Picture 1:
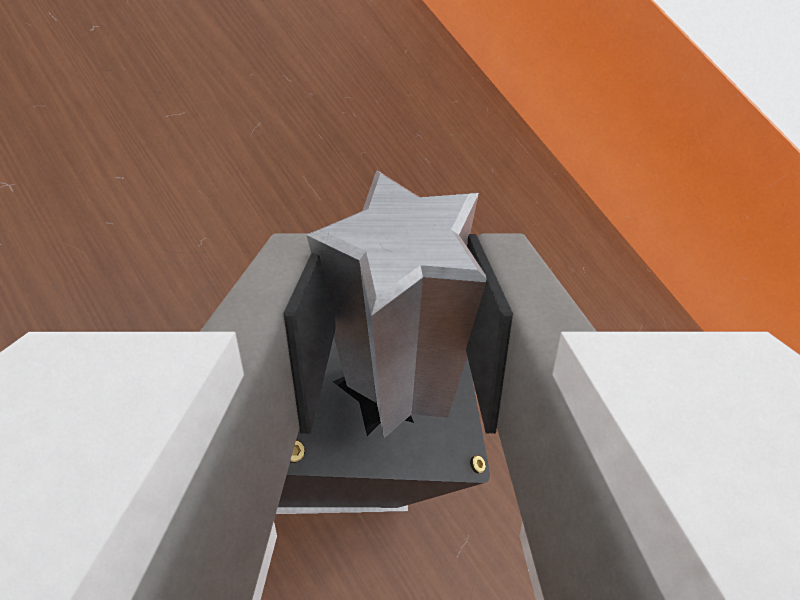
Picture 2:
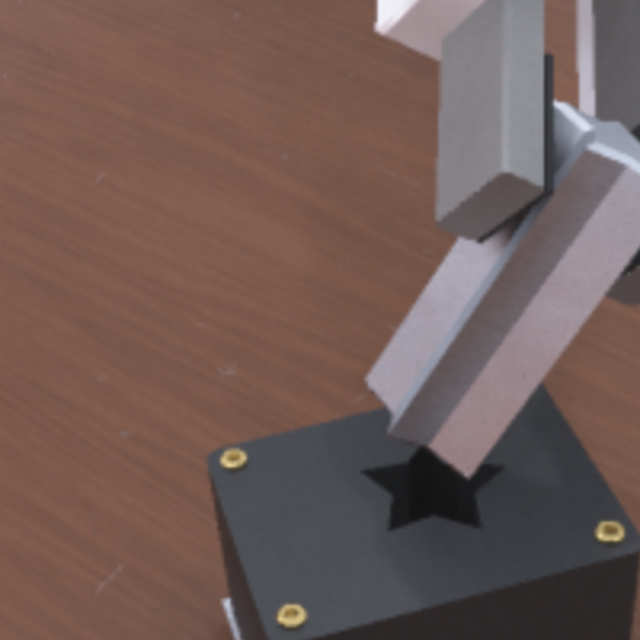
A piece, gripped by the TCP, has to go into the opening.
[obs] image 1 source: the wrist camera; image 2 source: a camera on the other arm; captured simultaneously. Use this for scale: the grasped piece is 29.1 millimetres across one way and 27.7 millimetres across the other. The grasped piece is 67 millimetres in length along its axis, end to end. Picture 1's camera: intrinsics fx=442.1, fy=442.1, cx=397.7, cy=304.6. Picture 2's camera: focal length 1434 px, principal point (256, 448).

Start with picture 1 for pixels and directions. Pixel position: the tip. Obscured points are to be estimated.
(401, 387)
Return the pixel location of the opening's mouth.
(378, 389)
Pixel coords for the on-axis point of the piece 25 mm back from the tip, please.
(402, 348)
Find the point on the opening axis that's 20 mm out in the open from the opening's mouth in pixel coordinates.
(417, 364)
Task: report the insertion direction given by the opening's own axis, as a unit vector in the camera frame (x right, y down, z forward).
[-0.57, 0.47, 0.67]
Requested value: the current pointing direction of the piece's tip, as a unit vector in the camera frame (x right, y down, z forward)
[0.00, 0.52, 0.85]
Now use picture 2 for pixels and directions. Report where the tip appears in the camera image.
(425, 429)
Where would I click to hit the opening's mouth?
(433, 485)
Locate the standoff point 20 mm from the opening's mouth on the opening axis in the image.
(431, 410)
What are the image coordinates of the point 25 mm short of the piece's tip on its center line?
(494, 330)
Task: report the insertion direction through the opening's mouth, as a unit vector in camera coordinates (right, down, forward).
[0.10, 0.73, 0.68]
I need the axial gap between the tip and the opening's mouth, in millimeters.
11.9
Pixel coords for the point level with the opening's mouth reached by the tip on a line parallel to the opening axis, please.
(426, 472)
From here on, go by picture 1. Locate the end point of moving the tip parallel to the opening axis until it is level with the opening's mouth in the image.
(379, 401)
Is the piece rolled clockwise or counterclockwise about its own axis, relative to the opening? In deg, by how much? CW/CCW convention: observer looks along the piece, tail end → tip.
5 degrees clockwise
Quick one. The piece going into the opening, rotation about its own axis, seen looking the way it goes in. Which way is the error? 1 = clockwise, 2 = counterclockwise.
1
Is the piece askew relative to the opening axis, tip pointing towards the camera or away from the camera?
away
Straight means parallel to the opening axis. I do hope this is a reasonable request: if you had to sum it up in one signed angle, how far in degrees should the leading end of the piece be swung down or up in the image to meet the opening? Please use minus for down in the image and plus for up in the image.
+18°
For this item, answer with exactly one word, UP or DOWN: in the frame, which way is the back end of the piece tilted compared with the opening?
UP
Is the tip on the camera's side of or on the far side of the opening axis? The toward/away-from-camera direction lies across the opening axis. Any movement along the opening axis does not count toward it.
camera's side
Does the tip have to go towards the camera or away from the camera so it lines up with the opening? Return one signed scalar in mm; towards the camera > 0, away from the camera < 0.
-2.1
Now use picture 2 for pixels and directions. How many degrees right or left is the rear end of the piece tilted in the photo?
33° right.
